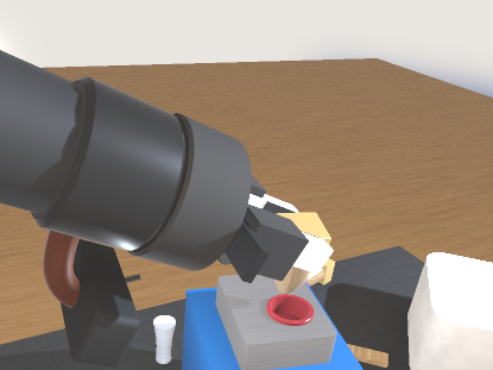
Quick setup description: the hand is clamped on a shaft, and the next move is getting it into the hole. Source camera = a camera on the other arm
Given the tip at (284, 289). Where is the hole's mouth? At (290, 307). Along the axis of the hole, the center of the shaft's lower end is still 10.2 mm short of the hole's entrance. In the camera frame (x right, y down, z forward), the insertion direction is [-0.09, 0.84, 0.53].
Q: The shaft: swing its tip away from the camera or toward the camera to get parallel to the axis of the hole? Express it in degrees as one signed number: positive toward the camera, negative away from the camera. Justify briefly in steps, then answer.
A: If it were straight, the shaft would be seen about 56° from end-on
It's seen about 48° from end-on
Its upper end leans 56 - 48 = 8° toward the camera, so its tip points away from the camera
Answer: 8
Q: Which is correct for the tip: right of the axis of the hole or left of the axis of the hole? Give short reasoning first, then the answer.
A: Tip at (284, 289), hole at (290, 307)
Gap along the axis ≈ 10.2 mm
Pushed straight in, it lands at (282, 302)
Its miss has a component of 8.9 px left
Scale that way ≈ 1.58 px/mm
Offset = 8.9 / 1.58 = 5.6 mm
Answer: Left
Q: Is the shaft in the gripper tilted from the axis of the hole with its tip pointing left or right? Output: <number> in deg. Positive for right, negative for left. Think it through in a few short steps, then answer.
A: Tip at (284, 289)
50 mm back along its center line: (303, 226)
If it were straight, that would be at (297, 219)
The difference has a component of 7.3 px right
At about 1.75 px/mm, that's 7.3 / 1.75 = 4.2 mm
Its upper end leans asin(4.2 / 50) = 5° that way, so its tip points left
Answer: -5
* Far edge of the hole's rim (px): (292, 296)
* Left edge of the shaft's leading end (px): (278, 288)
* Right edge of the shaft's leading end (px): (290, 291)
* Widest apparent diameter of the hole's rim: 40 px
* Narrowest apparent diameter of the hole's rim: 23 px
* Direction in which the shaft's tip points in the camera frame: [-0.15, 0.75, 0.64]
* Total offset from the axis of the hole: 6.8 mm
